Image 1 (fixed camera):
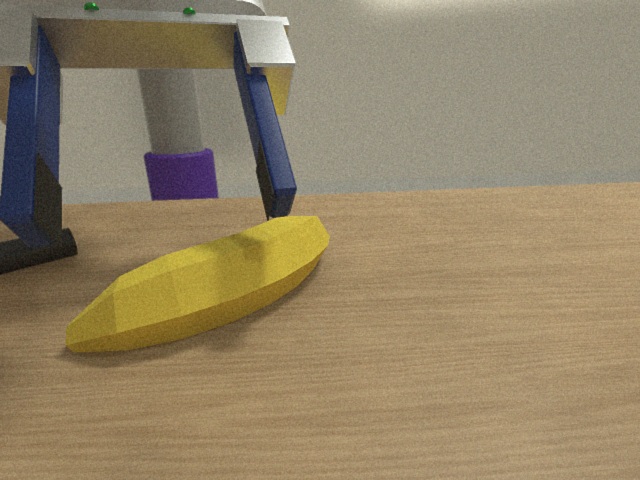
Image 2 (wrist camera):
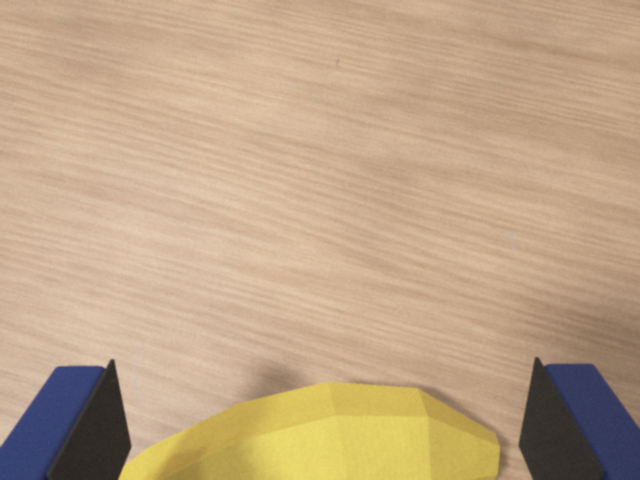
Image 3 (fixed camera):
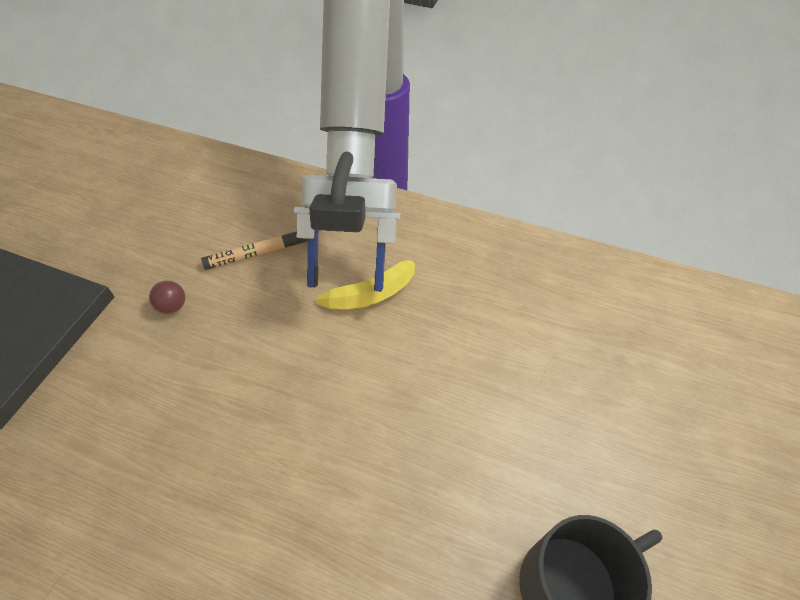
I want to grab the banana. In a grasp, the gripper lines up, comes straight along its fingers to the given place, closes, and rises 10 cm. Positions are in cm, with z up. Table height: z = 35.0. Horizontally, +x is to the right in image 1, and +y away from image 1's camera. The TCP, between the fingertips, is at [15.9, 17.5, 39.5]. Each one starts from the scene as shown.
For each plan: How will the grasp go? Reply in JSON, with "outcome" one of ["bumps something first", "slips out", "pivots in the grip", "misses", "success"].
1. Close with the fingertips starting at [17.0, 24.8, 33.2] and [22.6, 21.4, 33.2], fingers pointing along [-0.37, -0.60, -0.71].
{"outcome": "bumps something first"}
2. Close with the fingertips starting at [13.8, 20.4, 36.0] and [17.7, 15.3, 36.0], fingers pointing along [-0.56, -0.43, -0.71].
{"outcome": "success"}
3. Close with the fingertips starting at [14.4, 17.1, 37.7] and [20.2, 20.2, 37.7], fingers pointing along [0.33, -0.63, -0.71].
{"outcome": "bumps something first"}
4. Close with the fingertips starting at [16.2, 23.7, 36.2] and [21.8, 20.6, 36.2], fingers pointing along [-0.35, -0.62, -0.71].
{"outcome": "success"}
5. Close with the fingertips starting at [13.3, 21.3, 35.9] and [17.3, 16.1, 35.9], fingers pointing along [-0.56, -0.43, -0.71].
{"outcome": "success"}
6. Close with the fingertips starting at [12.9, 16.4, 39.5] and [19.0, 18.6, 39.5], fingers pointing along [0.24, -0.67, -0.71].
{"outcome": "misses"}
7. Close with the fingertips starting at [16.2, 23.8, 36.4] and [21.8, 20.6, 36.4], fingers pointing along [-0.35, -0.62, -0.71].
{"outcome": "success"}
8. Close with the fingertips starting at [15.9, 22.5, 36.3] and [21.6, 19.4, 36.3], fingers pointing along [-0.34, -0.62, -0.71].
{"outcome": "success"}
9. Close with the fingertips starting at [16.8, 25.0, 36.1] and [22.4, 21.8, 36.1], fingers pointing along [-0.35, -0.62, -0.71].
{"outcome": "success"}
